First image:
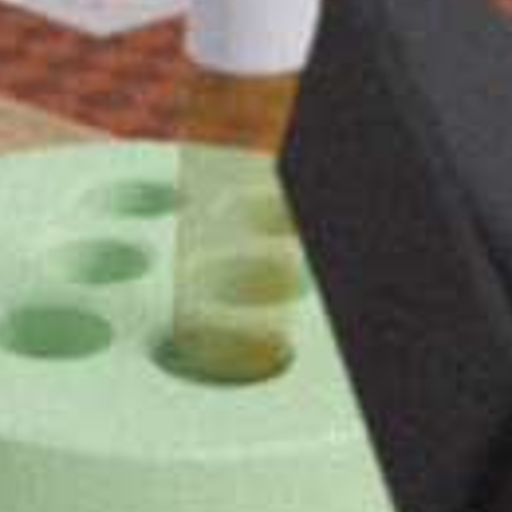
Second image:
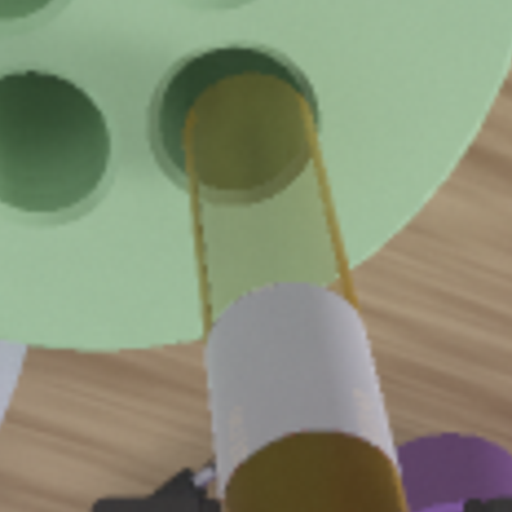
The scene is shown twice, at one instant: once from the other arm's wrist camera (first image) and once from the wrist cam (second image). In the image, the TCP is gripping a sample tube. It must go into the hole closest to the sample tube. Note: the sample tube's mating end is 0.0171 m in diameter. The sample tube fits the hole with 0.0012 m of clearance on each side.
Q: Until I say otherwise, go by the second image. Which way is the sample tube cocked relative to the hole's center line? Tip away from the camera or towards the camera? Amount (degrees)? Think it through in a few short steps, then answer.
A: If it were straight, the sample tube would be seen about 24° from end-on
It's seen about 27° from end-on
Its back end leans 27 - 24 = 3° away from the camera, so its tip points towards the camera
Answer: 3° towards
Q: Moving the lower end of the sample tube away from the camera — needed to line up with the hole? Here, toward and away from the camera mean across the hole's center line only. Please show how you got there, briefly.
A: The second image: tip at (248, 133), hole at (233, 126)
The first image: tip at (229, 350), hole at (218, 349)
Let g be the gap along the axis, d the offset away from the second image's camera, and s the offset to the right in the second image
s ≈ 1.9 mm
In the second image it looks 1.1 mm out along the axis: 0.41 g + 0.91 d - 0.01 s = 1.1
In the first image it looks -0.1 mm out along the axis: 0.87 g - 0.49 d - 0.1 s = -0.1
Solving: g = 0.6 mm, d = 0.9 mm
Answer: no
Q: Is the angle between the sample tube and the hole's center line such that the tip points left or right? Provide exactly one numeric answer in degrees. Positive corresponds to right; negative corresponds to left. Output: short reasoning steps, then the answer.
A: Tip at (248, 133)
50 mm back along its center line: (286, 352)
If it were straight, that would be at (266, 338)
The difference has a component of 19.1 px right
At about 9.5 px/mm, that's 19.1 / 9.5 = 2.0 mm
Its back end leans asin(2.0 / 50) = 2° that way, so its tip points left
Answer: -2
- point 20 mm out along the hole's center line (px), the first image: (220, 232)
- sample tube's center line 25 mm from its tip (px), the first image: (238, 206)
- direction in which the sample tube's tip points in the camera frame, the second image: [-0.06, -0.70, 0.72]
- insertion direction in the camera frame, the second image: [-0.02, -0.67, 0.74]
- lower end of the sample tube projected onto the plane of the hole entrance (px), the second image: (248, 131)
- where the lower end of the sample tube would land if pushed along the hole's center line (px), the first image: (229, 354)
